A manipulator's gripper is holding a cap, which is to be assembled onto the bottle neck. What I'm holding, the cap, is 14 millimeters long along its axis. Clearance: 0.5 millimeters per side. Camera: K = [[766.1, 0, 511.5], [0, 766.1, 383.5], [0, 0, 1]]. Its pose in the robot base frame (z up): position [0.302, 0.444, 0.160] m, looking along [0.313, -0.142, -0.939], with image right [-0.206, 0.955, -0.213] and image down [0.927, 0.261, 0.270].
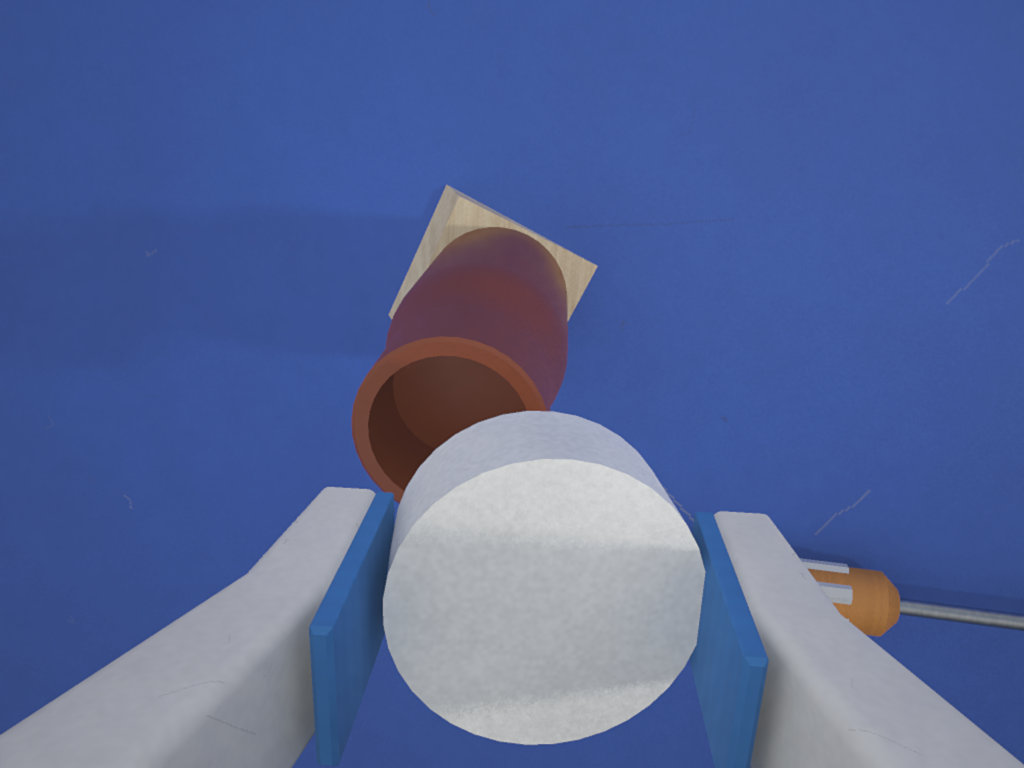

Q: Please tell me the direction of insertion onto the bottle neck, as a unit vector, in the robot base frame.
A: [-0.04, -0.16, -0.99]
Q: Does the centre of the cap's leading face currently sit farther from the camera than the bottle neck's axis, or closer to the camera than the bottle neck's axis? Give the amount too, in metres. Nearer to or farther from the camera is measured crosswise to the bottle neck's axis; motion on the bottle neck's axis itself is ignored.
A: Farther, 0.0044 m
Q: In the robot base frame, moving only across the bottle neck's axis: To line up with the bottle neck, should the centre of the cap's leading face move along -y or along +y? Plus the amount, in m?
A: -y, 0.0121 m
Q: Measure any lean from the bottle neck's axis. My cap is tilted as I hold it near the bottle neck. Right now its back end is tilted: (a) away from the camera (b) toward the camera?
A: b
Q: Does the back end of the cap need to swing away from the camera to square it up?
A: Yes
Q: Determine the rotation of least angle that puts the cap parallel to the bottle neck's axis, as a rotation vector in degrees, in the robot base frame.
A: [7, 5, -1]
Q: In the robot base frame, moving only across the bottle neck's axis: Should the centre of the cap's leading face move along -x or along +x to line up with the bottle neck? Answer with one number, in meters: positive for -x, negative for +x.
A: 0.0041
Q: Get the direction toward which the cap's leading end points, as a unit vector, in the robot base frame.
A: [0.05, -0.28, -0.96]
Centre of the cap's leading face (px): (532, 540)
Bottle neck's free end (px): (449, 433)
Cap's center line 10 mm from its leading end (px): (542, 589)
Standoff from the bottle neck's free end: 0.0140 m
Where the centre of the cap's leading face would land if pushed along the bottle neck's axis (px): (536, 482)
